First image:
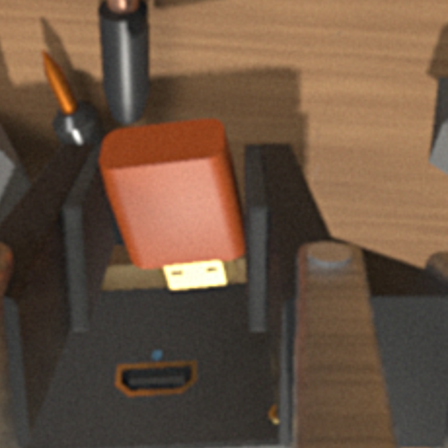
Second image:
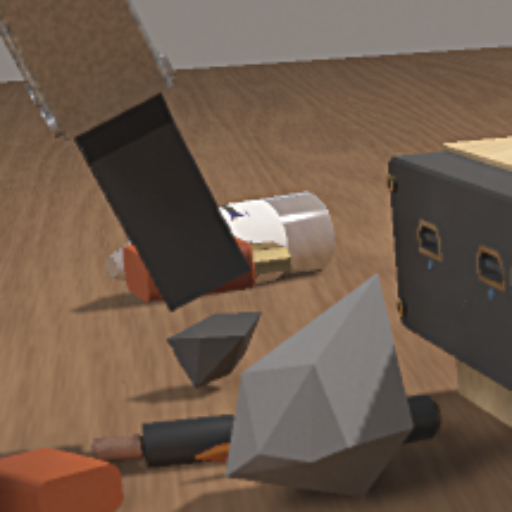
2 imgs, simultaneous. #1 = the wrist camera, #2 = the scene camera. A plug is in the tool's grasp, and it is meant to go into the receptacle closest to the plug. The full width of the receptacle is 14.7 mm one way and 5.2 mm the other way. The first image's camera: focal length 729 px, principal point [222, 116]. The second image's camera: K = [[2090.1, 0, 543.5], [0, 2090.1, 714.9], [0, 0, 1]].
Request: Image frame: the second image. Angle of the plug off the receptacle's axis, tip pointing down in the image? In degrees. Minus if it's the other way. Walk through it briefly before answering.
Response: Tip at [281, 254]
30 mm back along its center line: [145, 272]
If it were straight, that would be at [143, 269]
The difference has a component of 3.3 px down in the image
At about 4.86 px/mm, that's 3.3 / 4.86 = 0.7 mm
Its tail end leans asin(0.7 / 30) = 1° that way, so its tip points up in the image
So: -1
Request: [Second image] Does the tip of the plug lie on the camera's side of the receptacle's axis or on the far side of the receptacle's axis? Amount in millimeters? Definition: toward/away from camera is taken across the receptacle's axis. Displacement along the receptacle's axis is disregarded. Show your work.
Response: The second image: tip at [281, 254], receptacle at [429, 239]
The first image: tip at [198, 276], receptacle at [156, 378]
Let g be the gap along the axis, d the offset away from the second image's camera, and s the offset downward in the second image
s ≈ -0.3 mm
In the second image it looks 32.1 mm out along the axis: 0.96 g + 0.27 d = 32.1
In the first image it looks 11.4 mm across the axis (right is positive): 1.0 d + 0.09 s = 11.4
Solving: g = 30.2 mm, d = 11.4 mm
So: 11.4 mm to the far side
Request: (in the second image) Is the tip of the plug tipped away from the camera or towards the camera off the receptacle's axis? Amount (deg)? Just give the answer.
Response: 5° away
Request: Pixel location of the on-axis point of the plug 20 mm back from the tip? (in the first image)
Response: [177, 199]
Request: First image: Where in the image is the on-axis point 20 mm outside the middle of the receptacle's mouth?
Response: [143, 320]
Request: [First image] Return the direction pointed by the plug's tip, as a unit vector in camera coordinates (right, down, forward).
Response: [0.16, 0.77, 0.62]
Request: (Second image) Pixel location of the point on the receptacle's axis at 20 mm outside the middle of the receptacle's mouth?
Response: [339, 249]
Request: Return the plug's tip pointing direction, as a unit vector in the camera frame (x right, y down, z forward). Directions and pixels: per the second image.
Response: [0.91, -0.21, 0.37]
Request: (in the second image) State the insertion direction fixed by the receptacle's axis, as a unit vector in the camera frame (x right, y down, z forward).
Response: [0.94, -0.17, 0.29]
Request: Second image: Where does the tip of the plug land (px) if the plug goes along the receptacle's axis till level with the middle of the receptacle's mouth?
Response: [415, 239]
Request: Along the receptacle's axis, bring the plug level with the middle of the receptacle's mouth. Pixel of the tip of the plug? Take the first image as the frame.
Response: [211, 369]
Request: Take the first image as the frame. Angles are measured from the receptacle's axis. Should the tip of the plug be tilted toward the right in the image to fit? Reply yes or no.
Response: no
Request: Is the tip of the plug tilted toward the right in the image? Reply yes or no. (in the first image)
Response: yes
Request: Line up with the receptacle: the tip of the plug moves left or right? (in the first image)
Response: left
